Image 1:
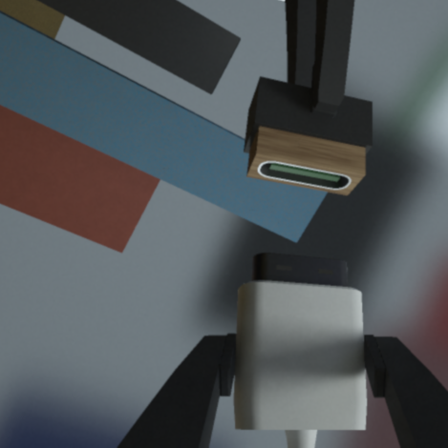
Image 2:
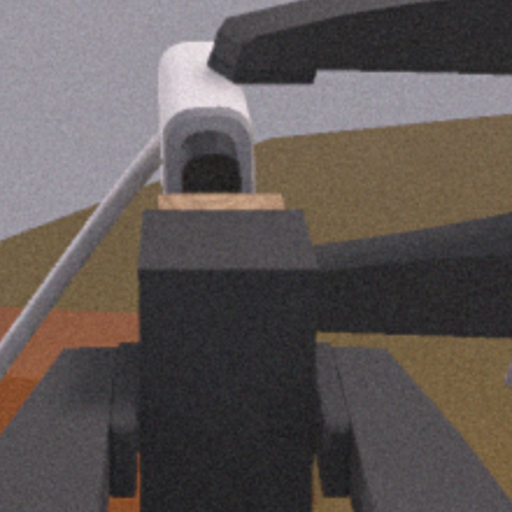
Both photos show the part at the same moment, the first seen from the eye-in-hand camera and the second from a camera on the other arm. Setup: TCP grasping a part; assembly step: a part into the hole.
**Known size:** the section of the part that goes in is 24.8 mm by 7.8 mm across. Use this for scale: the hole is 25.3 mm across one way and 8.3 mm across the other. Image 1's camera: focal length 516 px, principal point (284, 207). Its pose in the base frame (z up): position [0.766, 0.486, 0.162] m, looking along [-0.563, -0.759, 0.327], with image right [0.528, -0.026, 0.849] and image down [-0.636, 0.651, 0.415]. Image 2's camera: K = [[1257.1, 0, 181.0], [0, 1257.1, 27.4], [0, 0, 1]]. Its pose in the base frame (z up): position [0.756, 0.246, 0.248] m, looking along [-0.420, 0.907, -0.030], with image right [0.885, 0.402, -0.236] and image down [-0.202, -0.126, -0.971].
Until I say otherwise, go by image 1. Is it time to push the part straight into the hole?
Not yet. Tilt the part's tail end 3° to the left and 3° nearer to the camera, pivoting on its leading end. Twist it 2° anticlockwise, as seen from its tail end. Then slide it straight in.

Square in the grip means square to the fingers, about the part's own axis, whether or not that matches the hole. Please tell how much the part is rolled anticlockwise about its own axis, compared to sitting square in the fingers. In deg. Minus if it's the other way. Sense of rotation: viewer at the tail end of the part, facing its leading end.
-17
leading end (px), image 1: (300, 260)
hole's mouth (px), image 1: (304, 175)
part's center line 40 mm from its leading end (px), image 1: (300, 428)
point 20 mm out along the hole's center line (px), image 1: (301, 242)
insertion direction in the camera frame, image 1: [0.07, -0.90, 0.43]
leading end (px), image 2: (213, 238)
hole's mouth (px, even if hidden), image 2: (219, 322)
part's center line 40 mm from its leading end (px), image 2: (198, 129)
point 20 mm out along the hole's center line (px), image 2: (214, 253)
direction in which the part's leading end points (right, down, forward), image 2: [0.04, 0.28, -0.96]
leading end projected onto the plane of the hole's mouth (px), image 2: (219, 322)
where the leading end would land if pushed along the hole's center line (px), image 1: (304, 175)
